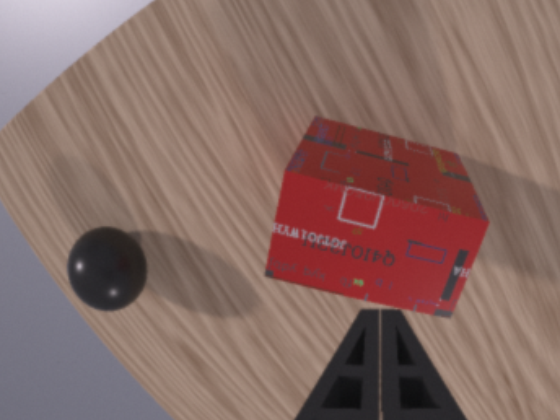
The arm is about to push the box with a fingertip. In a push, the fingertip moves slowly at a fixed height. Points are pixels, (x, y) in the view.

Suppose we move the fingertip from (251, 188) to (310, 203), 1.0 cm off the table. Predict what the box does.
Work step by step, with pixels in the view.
In the view, it goes mostly right.
The center of mass is at (374, 206). Projected to the push's height, it's at (375, 180).
The push's line passes below the center of mass.
Pushing right, below the center of mass, turns it counterclockwise.
Answer: It slides, and turns counterclockwise by about 15° (seen from above).
